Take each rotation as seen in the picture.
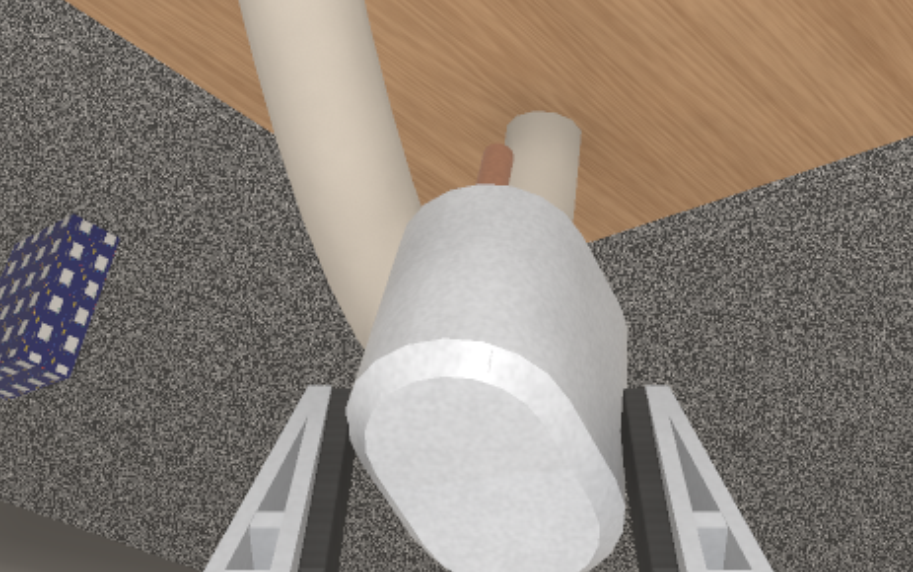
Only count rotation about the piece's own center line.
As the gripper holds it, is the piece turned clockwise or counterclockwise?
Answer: counterclockwise
